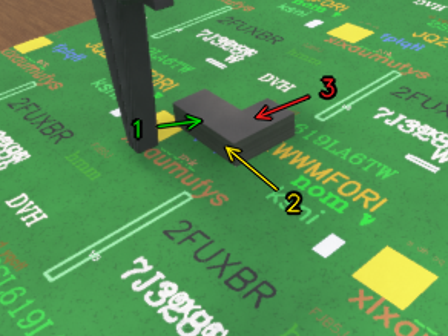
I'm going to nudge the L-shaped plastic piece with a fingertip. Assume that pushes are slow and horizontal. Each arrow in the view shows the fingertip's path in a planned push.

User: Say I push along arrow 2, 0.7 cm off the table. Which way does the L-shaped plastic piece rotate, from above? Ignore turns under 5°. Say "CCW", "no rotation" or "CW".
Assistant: CW
